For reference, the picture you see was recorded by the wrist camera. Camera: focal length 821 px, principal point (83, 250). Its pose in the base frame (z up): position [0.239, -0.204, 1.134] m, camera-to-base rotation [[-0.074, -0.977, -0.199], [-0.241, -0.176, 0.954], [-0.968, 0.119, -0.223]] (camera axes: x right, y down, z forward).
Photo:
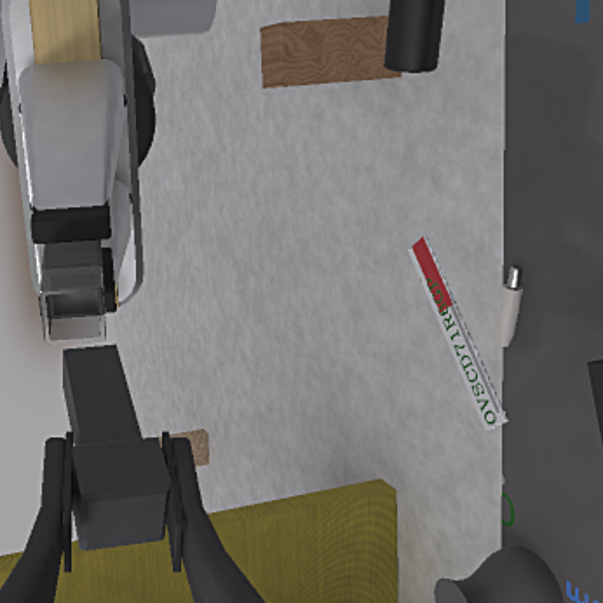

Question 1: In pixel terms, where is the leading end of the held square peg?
(89, 366)

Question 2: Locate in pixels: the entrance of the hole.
(73, 316)

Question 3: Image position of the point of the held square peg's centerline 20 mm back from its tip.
(108, 446)

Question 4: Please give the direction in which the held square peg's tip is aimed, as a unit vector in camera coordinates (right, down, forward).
[-0.16, -0.59, 0.80]

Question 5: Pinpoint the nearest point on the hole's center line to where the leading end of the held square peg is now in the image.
(72, 350)

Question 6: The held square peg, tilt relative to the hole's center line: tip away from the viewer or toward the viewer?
toward

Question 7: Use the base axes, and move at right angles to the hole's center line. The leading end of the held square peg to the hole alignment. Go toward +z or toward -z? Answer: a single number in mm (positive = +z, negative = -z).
3

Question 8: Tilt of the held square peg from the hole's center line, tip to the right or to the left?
left

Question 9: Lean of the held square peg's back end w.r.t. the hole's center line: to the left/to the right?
right

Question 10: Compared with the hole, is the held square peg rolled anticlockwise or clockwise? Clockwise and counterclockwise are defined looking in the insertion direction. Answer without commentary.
clockwise

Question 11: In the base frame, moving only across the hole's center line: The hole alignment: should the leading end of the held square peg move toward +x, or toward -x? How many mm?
+x, 4 mm

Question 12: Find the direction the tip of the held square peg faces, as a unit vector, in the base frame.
[0.43, 0.90, -0.10]

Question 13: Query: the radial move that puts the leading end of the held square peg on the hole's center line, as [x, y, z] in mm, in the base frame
[3.7, 0.0, 3.1]

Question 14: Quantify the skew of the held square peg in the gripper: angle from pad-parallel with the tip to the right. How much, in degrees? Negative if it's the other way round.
-9

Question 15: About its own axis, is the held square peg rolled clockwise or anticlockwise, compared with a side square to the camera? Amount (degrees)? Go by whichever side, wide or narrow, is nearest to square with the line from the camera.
clockwise, 11°

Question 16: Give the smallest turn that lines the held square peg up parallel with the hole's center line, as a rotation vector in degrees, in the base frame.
[-8, 5, 12]

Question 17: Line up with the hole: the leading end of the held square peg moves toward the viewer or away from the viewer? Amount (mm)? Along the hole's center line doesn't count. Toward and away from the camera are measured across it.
toward, 4 mm

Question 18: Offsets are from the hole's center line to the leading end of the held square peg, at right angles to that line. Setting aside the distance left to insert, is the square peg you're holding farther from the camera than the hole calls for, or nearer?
Farther

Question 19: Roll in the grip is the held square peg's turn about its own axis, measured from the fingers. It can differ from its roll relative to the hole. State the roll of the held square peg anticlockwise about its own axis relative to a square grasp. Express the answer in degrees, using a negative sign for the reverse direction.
-1
